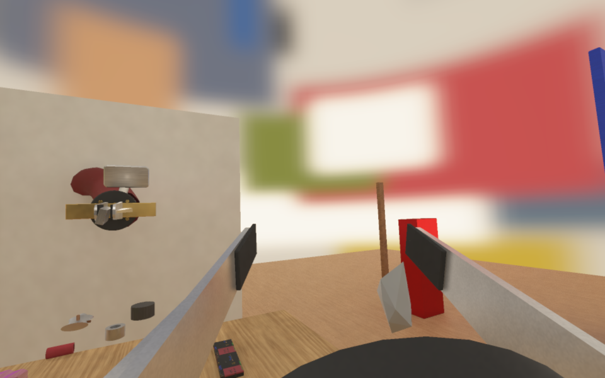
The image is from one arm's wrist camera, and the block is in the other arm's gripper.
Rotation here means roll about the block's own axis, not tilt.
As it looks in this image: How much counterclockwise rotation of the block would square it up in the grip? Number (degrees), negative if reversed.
16
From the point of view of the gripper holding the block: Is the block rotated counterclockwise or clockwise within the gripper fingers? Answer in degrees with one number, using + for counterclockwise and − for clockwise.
16
